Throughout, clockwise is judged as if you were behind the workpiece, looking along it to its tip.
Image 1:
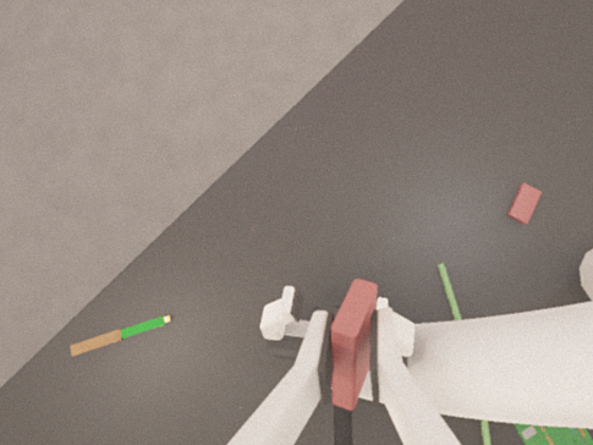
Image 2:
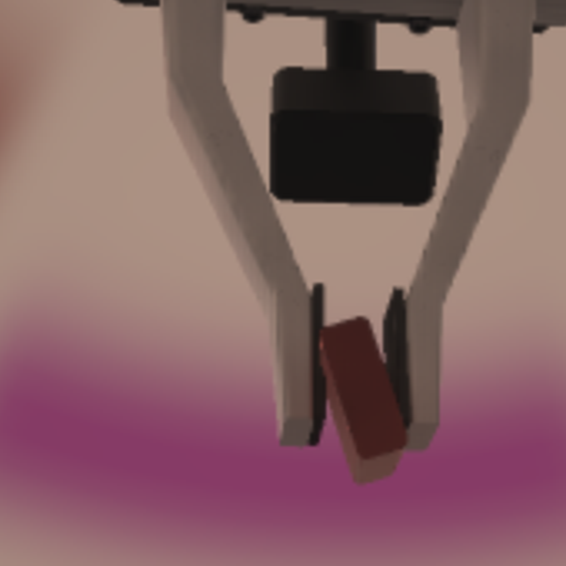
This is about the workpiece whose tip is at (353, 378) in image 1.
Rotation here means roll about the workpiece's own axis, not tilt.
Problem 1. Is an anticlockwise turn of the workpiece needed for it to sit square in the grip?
yes
